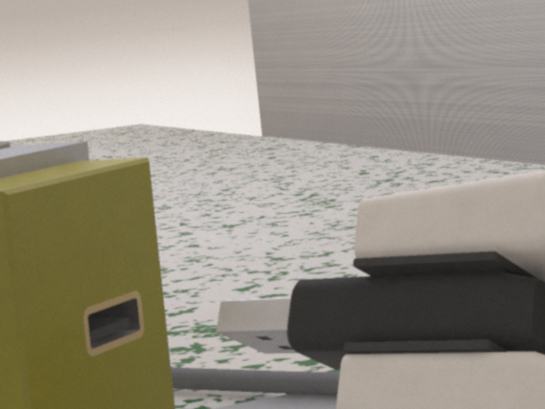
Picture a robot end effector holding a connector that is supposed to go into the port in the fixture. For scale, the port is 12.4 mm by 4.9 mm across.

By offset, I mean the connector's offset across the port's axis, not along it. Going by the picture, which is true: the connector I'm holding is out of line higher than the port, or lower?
lower

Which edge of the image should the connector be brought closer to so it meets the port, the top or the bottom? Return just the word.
top

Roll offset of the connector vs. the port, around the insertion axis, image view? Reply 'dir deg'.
cw 27

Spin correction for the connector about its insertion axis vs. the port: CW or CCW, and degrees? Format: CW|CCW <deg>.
CCW 27

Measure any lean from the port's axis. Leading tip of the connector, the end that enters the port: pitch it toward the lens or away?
Toward the lens

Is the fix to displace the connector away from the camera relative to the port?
No

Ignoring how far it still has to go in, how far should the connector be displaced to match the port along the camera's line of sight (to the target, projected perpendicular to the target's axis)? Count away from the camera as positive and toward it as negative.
-0.7 mm

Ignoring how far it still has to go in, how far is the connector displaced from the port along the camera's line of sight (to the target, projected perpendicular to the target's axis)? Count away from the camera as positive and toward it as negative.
+0.7 mm
